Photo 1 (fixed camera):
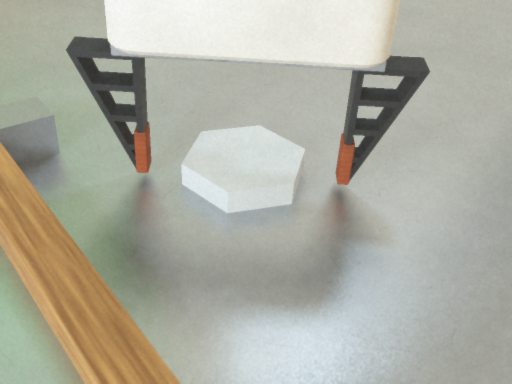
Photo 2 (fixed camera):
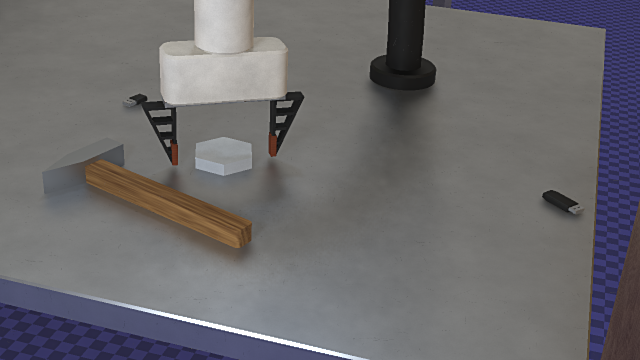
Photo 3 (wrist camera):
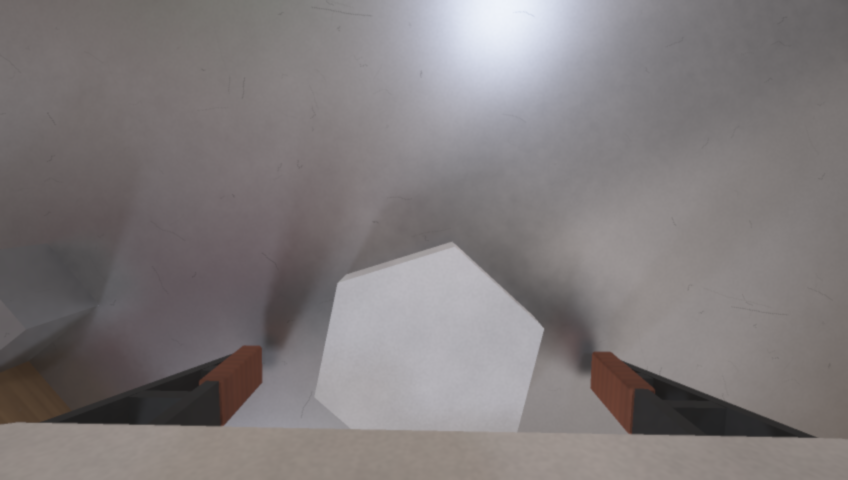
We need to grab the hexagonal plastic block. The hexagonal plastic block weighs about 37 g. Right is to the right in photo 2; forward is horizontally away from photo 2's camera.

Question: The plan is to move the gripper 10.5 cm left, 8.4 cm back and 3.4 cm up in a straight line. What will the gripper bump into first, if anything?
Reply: The hexagonal plastic block
